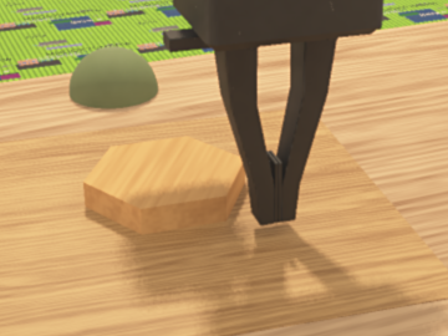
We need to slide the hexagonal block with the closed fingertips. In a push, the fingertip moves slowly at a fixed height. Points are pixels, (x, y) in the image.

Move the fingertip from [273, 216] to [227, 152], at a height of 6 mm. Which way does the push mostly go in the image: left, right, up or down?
up

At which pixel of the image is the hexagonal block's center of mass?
[166, 182]

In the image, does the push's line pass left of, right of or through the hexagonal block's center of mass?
Right of it

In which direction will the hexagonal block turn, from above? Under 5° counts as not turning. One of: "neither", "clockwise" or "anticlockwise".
anticlockwise
